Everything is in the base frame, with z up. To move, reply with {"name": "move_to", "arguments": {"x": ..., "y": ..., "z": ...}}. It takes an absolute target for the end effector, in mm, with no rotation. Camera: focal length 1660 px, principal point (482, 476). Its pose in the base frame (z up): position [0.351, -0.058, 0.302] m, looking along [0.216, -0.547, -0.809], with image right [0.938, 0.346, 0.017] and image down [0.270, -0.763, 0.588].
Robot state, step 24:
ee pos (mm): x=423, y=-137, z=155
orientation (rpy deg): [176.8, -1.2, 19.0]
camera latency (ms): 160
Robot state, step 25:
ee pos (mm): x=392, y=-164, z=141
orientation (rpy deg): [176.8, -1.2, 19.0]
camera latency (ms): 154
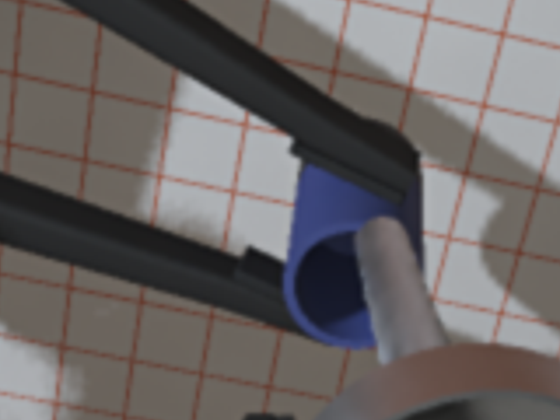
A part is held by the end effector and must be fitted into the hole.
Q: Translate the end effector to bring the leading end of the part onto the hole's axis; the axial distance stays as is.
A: {"name": "move_to", "arguments": {"x": 392, "y": -176, "z": 142}}

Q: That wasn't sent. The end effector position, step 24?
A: x=423, y=-137, z=155

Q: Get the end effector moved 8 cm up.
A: {"name": "move_to", "arguments": {"x": 392, "y": -164, "z": 221}}
